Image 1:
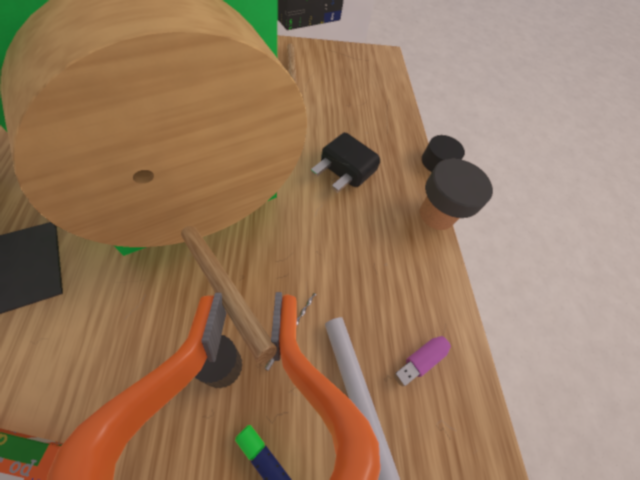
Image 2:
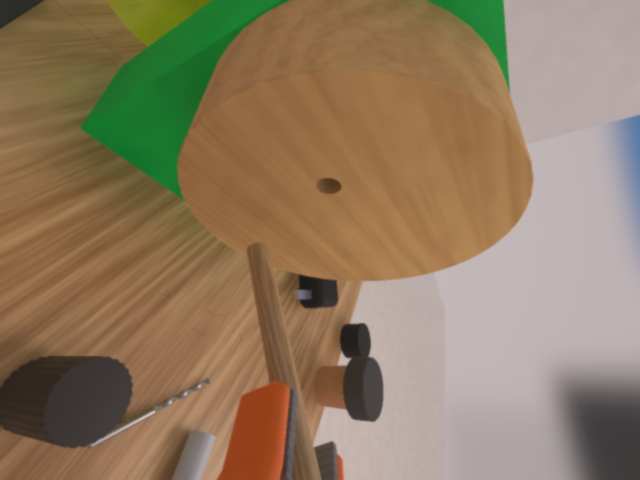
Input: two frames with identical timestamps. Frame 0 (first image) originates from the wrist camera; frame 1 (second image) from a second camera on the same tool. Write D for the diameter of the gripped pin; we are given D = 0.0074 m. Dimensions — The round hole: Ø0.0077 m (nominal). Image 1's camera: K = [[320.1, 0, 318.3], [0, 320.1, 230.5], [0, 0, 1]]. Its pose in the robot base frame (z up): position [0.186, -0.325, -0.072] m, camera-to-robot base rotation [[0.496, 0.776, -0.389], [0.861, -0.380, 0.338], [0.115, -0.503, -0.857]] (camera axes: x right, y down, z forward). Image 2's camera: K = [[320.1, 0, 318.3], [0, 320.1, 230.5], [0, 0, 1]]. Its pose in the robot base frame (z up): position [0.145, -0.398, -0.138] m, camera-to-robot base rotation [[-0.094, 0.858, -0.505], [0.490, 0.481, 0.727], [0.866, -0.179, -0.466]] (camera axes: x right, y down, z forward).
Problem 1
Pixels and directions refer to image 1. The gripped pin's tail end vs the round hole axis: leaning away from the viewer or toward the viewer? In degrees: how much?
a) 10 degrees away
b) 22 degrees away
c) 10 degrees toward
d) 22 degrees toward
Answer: d
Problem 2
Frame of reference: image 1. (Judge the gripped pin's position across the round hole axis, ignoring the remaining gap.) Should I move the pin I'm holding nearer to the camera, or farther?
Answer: I should move it nearer.
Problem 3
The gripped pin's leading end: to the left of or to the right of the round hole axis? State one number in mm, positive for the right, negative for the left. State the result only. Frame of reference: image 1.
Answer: 8.1
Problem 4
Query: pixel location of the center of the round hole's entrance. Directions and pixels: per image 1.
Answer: [143, 176]
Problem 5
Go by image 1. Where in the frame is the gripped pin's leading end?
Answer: [188, 232]
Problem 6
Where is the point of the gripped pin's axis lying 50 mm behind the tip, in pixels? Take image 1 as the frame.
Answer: [232, 301]
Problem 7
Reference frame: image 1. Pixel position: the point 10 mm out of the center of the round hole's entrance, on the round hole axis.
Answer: [150, 195]
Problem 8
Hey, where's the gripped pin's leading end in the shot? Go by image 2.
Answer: [257, 248]
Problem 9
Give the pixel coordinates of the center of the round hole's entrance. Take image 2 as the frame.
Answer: [328, 186]
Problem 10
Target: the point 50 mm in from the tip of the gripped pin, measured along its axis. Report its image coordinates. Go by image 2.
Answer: [289, 410]
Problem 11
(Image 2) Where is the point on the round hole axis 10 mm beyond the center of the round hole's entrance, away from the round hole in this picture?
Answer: [325, 214]
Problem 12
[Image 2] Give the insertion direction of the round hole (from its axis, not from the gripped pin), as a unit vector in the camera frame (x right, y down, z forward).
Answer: [0.09, -0.86, 0.50]
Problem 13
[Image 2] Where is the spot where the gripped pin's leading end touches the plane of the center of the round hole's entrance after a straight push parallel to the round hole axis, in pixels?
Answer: [263, 217]
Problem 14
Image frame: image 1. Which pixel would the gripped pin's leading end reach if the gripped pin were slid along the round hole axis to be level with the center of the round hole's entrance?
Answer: [180, 212]
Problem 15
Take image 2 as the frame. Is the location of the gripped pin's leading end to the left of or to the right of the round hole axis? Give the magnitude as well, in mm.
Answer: left, 19.1 mm
